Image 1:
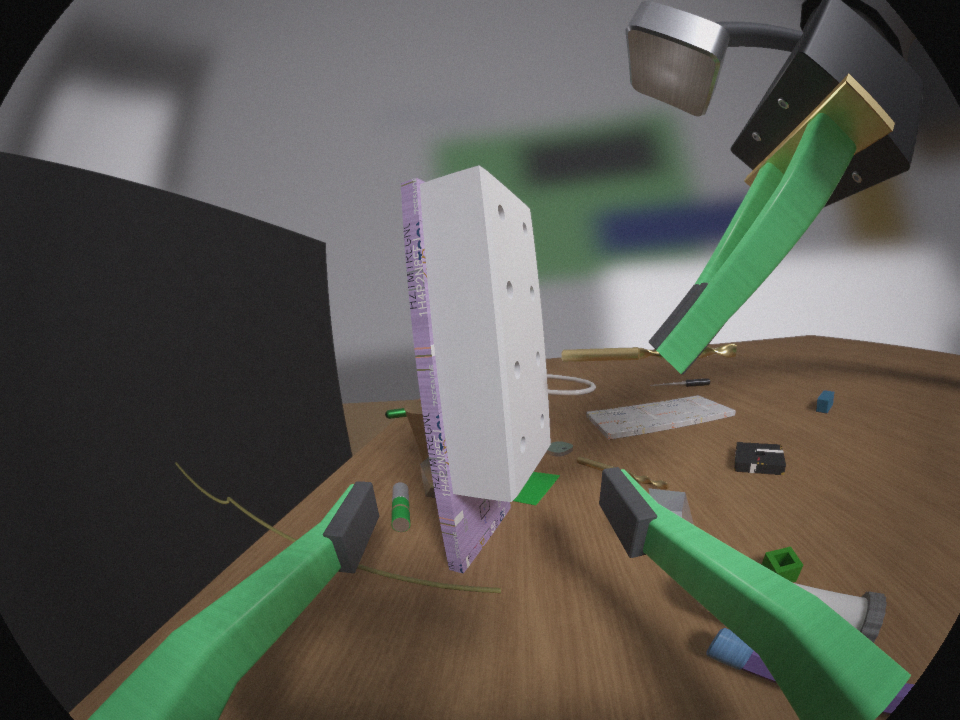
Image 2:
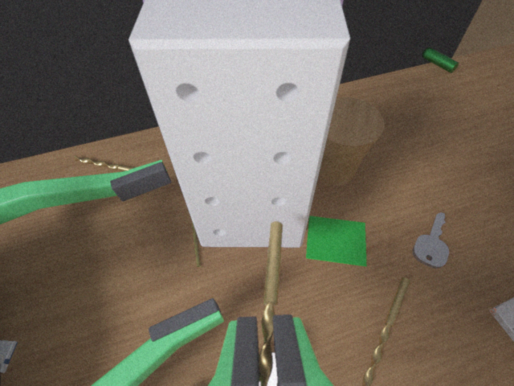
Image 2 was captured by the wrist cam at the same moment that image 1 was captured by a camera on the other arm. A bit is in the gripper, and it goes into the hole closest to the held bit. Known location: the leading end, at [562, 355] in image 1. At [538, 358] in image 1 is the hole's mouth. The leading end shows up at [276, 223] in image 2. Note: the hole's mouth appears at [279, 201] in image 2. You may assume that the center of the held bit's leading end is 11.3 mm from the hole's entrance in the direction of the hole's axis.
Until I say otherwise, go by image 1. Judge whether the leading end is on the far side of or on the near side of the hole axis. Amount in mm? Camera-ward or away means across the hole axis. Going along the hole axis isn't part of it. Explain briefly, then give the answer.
Image 1: leading end at [562, 355], hole at [538, 358]
Image 2: leading end at [276, 223], hole at [279, 201]
Let g be the gap along the axis, d the offset away from image 1's camera, and s the offset downward in image 1
s ≈ -0.8 mm
In image 1 it looks 10.5 mm out along the axis: 0.96 g + 0.27 d = 10.5
In image 2 it looks -1.2 mm across the axis (right is positive): 0.98 d - 0.19 s = -1.2
Solving: g = 11.3 mm, d = -1.4 mm
So: near side, 1.4 mm
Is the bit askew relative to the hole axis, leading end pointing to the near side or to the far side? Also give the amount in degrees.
far side, 5°
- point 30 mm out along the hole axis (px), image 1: [606, 355]
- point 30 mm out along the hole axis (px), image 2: [281, 268]
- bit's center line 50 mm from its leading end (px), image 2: [266, 359]
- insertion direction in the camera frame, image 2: [0.01, -0.82, 0.57]
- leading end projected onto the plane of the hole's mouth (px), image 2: [276, 200]
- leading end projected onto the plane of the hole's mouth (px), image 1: [537, 356]
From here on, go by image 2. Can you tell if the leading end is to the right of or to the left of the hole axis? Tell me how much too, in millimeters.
left, 1.2 mm
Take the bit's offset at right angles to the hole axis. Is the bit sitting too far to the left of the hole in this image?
Yes
